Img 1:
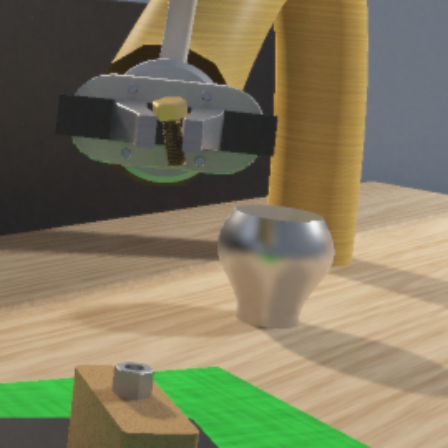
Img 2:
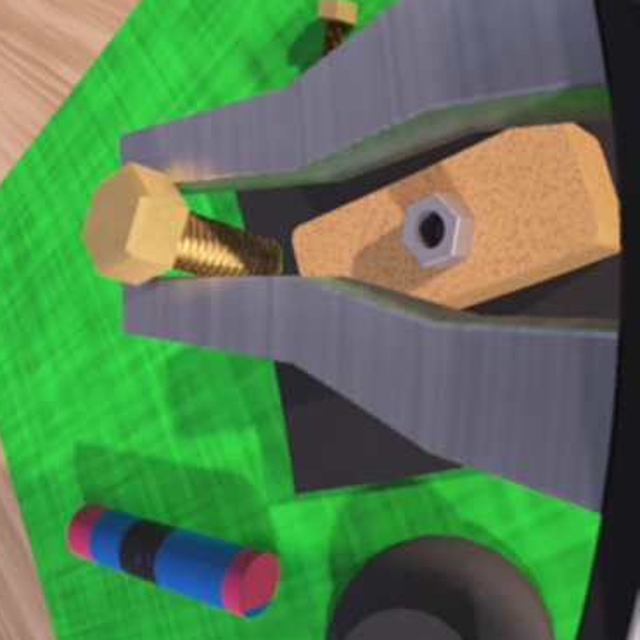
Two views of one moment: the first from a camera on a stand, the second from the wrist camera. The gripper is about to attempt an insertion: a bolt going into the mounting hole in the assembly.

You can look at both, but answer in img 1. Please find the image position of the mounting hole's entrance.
(134, 367)
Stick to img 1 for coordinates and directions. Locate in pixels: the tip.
(176, 164)
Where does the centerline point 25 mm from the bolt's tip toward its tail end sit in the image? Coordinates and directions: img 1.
(169, 105)
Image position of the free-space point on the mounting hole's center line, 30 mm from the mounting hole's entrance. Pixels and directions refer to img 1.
(141, 295)
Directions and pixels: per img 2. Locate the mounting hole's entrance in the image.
(428, 229)
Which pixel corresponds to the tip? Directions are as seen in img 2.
(263, 266)
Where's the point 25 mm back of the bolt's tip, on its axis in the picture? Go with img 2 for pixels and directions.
(124, 221)
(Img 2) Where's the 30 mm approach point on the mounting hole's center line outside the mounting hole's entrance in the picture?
(369, 223)
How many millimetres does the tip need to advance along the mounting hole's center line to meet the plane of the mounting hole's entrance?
84 mm
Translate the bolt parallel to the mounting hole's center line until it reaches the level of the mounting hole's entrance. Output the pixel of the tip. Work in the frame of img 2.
(474, 270)
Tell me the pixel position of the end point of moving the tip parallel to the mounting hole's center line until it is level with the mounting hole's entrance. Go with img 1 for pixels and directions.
(155, 361)
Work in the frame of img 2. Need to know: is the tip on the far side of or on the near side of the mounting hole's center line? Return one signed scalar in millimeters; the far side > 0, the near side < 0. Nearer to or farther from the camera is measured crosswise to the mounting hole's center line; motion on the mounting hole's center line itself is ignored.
-12
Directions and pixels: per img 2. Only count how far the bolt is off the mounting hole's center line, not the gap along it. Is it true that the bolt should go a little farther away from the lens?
Yes
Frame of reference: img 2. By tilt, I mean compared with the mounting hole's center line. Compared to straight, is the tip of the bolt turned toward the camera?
Yes
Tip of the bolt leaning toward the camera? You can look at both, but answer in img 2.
Yes
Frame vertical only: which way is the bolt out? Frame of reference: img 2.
Toward the bottom
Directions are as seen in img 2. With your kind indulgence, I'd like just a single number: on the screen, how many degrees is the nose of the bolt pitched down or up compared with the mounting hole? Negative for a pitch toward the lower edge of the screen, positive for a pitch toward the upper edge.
-12°
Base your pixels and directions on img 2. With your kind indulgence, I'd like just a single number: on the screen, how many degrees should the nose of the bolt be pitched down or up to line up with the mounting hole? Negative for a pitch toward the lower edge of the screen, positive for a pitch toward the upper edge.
+12°
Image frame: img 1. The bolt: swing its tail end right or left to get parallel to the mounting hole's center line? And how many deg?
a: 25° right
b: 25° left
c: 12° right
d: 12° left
c
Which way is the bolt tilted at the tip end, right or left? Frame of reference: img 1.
Right
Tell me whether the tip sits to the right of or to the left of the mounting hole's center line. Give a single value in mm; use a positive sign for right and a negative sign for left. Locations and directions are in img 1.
9
